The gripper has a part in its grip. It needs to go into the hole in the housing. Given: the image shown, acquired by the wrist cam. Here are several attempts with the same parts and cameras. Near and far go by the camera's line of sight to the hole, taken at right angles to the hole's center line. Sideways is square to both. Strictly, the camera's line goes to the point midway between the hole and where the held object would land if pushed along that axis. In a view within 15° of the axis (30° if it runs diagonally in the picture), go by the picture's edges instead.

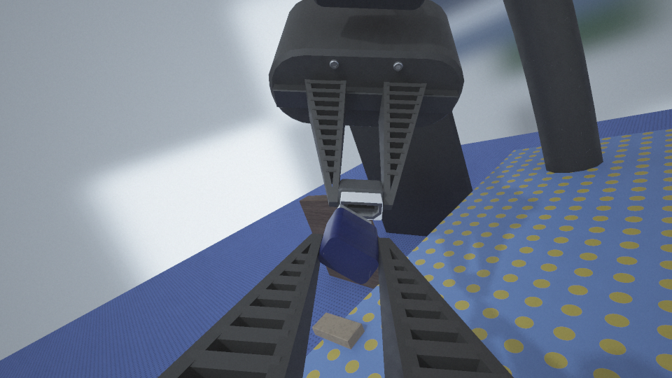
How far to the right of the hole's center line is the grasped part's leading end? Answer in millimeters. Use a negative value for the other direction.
-3.2
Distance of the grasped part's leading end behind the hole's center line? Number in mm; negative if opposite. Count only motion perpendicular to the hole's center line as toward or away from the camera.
-0.4
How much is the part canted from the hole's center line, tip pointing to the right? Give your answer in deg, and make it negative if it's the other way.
2
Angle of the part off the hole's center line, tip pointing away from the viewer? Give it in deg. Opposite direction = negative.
1
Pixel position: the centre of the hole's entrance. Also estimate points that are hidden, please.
(361, 210)
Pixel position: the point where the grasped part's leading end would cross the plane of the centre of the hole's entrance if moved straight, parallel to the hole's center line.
(353, 209)

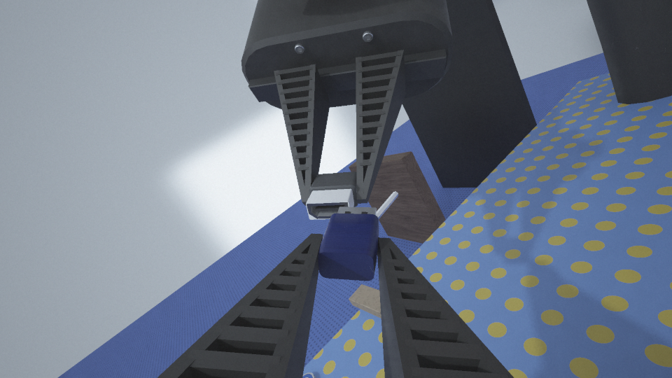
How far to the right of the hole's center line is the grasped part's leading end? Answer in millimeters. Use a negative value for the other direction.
11.2
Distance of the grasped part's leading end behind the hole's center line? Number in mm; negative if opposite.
-4.4
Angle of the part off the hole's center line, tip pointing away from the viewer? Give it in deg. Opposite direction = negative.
2
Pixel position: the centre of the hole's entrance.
(328, 210)
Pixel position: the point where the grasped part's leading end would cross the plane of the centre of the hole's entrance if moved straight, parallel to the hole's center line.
(358, 210)

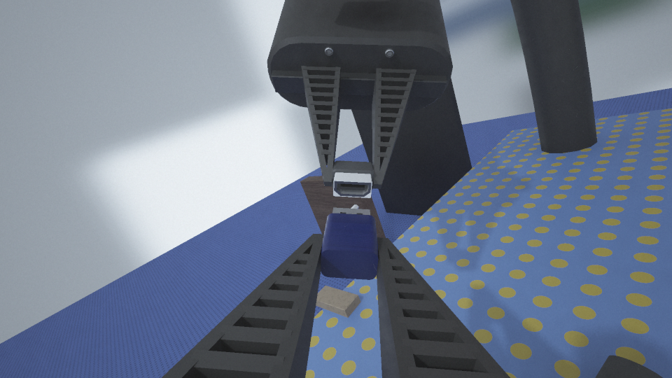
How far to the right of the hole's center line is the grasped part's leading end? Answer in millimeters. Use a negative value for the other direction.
0.0
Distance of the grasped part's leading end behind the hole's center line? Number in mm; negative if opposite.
0.0
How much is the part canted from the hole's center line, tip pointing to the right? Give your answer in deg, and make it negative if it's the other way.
0
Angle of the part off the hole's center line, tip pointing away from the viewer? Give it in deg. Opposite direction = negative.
0
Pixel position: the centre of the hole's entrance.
(352, 189)
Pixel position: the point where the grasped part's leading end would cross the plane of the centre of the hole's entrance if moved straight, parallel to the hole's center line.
(352, 189)

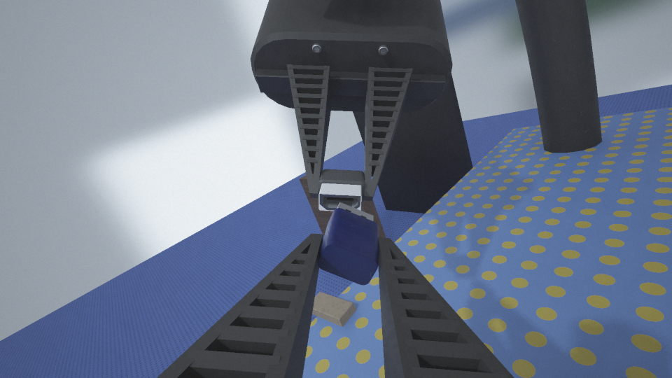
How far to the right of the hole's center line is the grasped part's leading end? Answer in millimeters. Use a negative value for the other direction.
6.0
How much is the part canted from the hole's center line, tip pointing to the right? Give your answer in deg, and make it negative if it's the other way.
3
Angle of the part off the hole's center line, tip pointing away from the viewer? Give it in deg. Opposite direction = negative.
0
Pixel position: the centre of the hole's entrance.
(339, 202)
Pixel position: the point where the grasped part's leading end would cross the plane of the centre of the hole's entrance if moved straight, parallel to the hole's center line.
(354, 203)

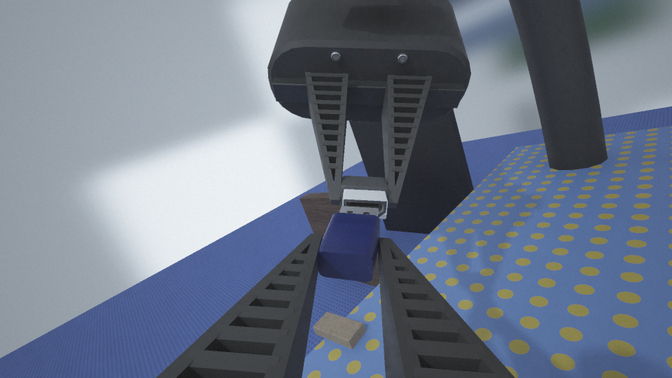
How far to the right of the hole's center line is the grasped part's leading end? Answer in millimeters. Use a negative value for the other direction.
-1.9
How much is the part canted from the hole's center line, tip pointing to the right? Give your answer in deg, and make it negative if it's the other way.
9
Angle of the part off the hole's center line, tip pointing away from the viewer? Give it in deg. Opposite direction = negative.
-6
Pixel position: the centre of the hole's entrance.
(364, 208)
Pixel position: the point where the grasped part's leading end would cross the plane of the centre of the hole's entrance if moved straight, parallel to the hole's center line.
(359, 208)

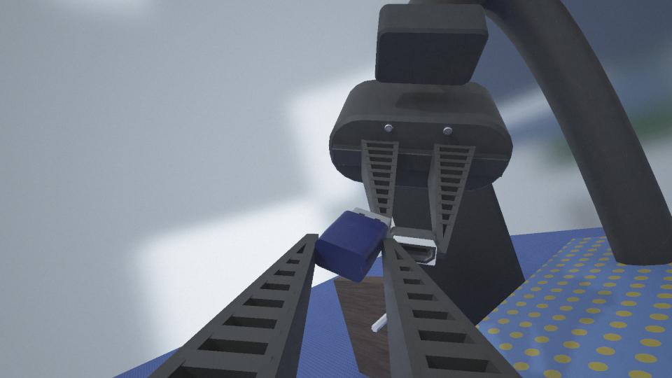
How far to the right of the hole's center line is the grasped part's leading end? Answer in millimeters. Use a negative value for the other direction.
-16.2
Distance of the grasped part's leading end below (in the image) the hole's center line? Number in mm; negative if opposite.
-16.0
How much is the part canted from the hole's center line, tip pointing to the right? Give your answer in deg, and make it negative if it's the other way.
14
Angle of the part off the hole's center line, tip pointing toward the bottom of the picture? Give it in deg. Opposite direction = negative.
-16
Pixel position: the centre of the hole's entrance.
(413, 253)
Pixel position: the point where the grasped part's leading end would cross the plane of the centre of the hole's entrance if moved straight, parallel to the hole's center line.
(374, 213)

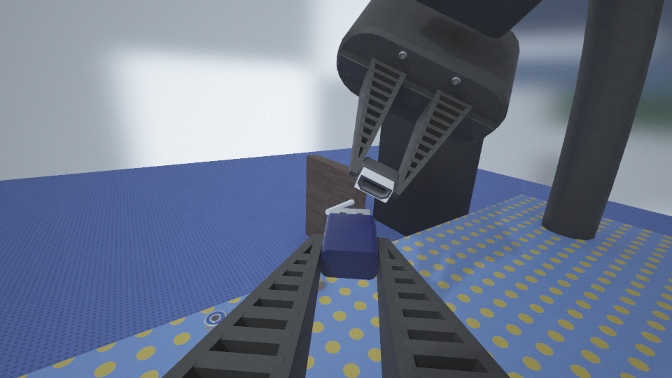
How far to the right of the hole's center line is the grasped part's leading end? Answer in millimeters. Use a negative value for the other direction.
-5.7
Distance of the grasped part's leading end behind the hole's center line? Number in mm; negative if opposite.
-0.8
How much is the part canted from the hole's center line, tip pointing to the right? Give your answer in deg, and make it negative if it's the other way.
-9
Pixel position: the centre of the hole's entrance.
(373, 188)
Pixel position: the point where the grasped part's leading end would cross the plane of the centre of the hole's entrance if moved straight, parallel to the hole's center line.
(362, 183)

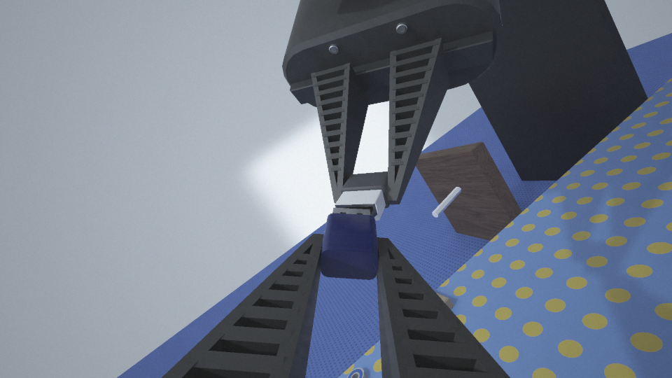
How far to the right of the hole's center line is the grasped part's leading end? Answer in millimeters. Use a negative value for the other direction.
-1.6
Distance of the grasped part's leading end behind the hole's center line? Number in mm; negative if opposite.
-0.3
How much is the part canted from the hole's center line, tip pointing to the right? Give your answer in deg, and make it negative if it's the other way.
-13
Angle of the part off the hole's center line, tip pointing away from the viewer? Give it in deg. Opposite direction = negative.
14
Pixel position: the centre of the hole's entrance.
(356, 212)
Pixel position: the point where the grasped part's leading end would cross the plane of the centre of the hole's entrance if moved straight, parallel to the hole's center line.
(353, 209)
